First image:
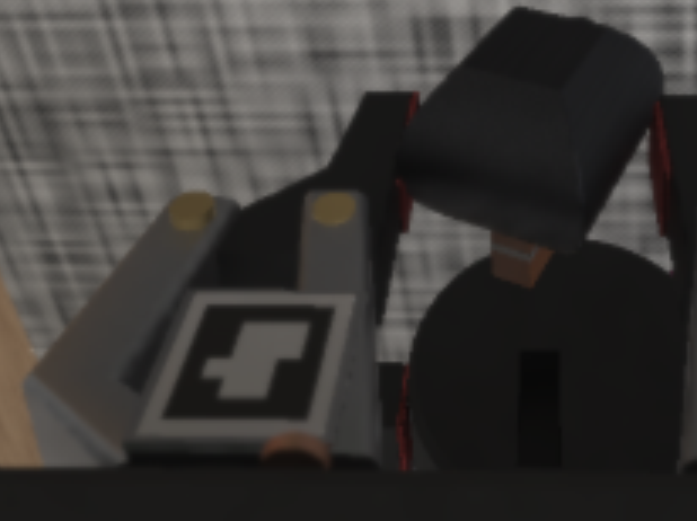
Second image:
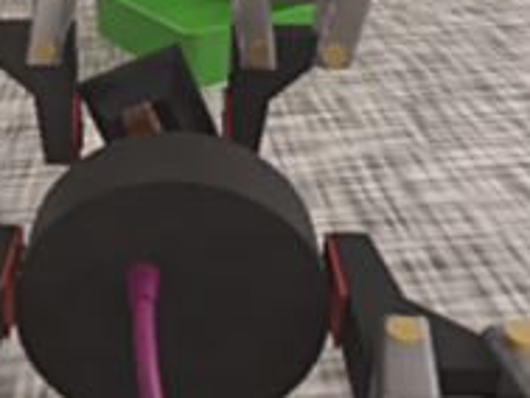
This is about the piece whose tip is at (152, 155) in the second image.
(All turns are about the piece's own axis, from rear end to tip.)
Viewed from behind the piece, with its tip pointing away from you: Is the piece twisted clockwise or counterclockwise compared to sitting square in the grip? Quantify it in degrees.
24.2° clockwise
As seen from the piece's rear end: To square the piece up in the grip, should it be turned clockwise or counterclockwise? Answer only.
counterclockwise
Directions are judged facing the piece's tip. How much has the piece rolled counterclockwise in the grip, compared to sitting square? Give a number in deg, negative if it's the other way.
24.2
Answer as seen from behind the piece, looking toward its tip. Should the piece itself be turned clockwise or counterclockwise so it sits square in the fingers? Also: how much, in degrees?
24.2° counterclockwise
